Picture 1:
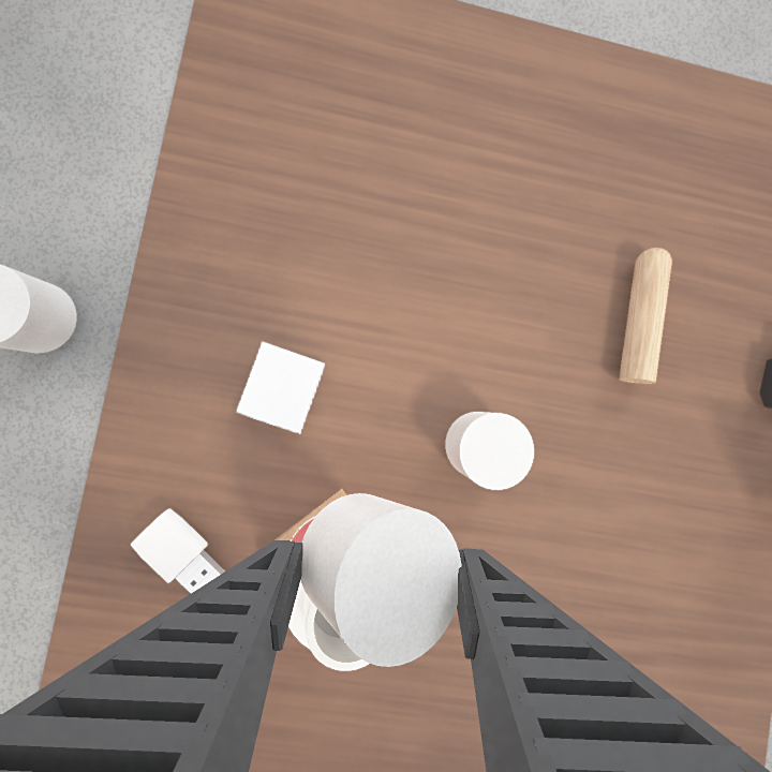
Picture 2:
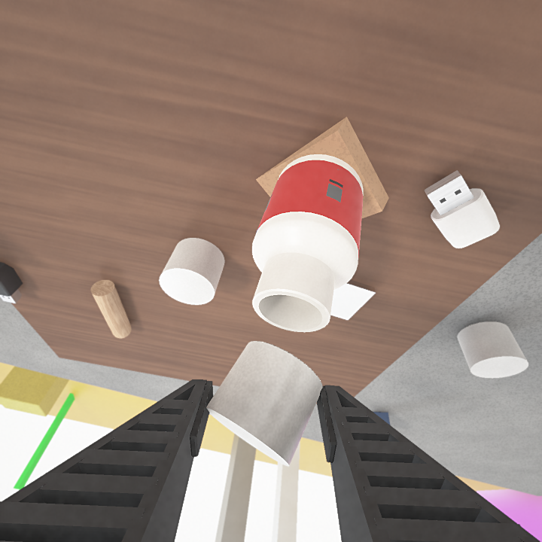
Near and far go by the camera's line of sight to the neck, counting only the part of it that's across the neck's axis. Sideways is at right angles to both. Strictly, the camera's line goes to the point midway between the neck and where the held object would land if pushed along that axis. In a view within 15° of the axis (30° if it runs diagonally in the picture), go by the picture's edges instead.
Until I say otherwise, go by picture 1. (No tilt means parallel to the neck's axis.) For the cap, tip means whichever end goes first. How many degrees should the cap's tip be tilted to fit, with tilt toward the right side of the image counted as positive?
14°
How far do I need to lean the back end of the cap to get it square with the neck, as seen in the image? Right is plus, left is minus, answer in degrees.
-14°
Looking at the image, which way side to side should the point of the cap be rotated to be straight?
Right
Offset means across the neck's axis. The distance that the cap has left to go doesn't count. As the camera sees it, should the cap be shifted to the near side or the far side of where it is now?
the far side
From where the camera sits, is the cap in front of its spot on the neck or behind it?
in front
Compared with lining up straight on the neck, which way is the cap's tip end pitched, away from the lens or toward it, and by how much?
Toward the lens, 7°
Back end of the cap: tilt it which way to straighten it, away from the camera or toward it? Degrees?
Toward the camera, 7°
